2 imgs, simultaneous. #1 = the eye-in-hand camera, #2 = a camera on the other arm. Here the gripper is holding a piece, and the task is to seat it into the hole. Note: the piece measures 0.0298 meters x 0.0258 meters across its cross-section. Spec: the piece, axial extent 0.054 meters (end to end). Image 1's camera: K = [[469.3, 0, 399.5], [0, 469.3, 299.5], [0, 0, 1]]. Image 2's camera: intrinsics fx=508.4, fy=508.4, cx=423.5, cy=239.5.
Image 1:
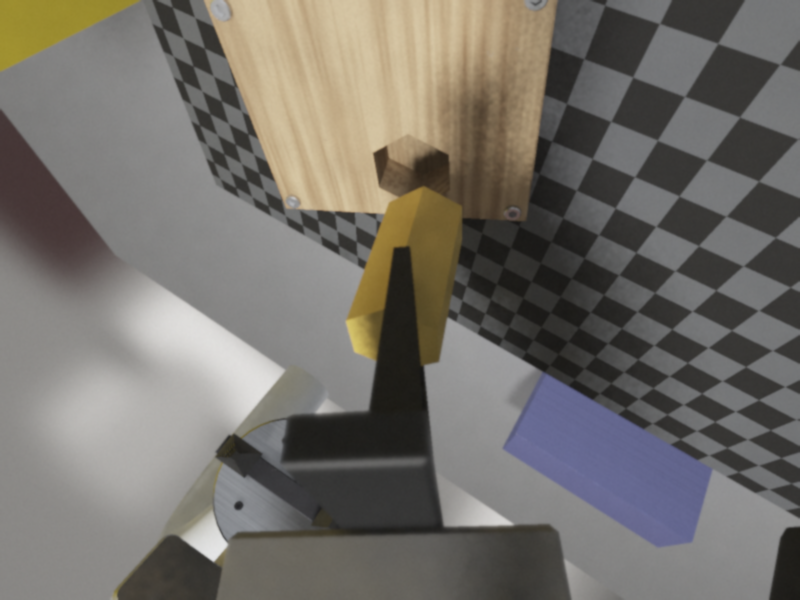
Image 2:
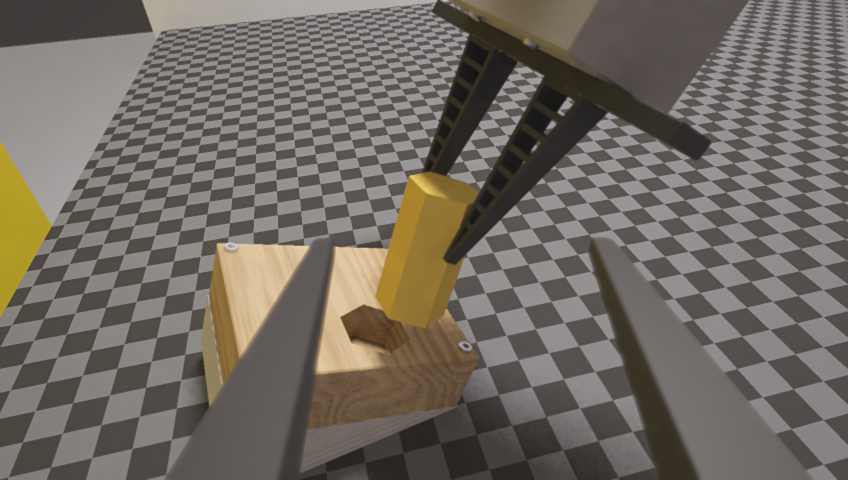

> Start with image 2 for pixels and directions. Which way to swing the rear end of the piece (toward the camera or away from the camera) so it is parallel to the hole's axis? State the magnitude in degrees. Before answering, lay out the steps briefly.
Tip at x=409, y=306
50 mm back along its center line: x=444, y=197
If it were straight, that would be at x=449, y=202
The difference has a component of 3.0 px away from the camera
At about 1.02 px/mm, that's 3.0 / 1.02 = 2.9 mm
Its rear end leans asin(2.9 / 50) = 3° that way, so its tip points toward the camera
Answer: toward, 3°
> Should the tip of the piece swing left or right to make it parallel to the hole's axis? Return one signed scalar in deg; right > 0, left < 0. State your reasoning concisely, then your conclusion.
Tip at x=409, y=306
50 mm back along its center line: x=444, y=197
If it were straight, that would be at x=449, y=202
The difference has a component of 6.6 px left
At about 2.68 px/mm, that's 6.6 / 2.68 = 2.5 mm
Its rear end leans asin(2.5 / 50) = 3° that way, so its tip points right
Answer: -3
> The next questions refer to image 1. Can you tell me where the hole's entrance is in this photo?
x=412, y=172
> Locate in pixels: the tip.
x=426, y=221
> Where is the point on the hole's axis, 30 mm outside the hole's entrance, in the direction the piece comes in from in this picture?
x=396, y=229
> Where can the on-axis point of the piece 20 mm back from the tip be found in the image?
x=415, y=259
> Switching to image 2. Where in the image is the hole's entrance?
x=375, y=328
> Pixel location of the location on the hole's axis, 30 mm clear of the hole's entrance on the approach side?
x=395, y=272
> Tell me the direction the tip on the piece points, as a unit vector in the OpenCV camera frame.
[-0.27, 0.87, 0.41]
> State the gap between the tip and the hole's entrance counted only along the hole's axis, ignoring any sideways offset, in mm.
18.0 mm
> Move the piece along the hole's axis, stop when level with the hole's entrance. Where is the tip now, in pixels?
x=397, y=338
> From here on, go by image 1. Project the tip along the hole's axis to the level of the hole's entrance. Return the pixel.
x=433, y=188
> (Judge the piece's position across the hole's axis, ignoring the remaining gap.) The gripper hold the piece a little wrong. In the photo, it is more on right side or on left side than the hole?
Right side
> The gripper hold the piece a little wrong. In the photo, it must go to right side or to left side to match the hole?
Left side
